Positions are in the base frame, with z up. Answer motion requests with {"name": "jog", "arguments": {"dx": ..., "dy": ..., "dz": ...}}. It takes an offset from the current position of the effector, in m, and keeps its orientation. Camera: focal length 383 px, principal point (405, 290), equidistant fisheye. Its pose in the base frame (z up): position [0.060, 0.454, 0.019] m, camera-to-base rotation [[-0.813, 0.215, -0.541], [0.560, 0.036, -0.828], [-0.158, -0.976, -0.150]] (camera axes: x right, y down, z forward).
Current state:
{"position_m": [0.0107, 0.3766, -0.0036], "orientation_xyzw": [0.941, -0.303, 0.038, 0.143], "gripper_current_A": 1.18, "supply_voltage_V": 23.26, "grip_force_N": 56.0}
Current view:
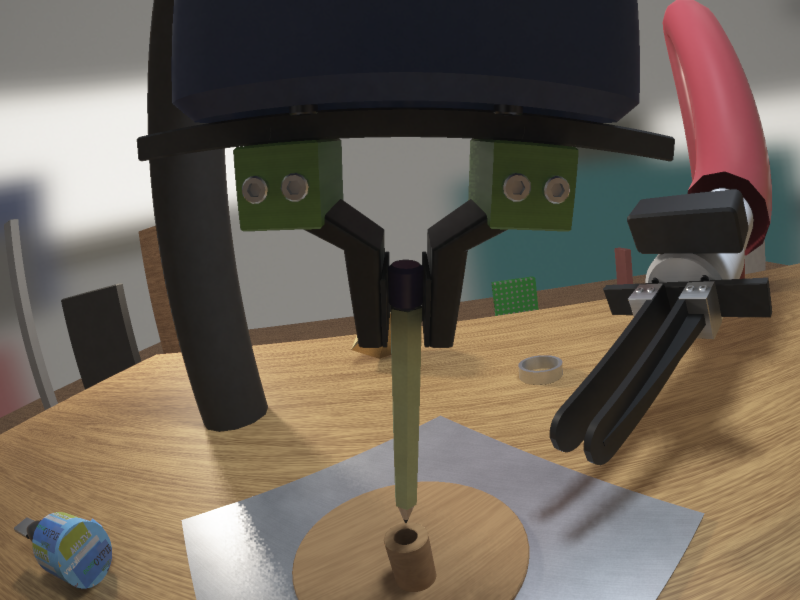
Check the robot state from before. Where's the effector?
[0.0107, 0.3766, -0.0036]
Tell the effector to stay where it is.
{"name": "jog", "arguments": {"dx": 0.0000, "dy": 0.0000, "dz": 0.0000}}
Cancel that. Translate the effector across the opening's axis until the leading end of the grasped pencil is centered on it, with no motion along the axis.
{"name": "jog", "arguments": {"dx": 0.0039, "dy": 0.0052, "dz": 0.0000}}
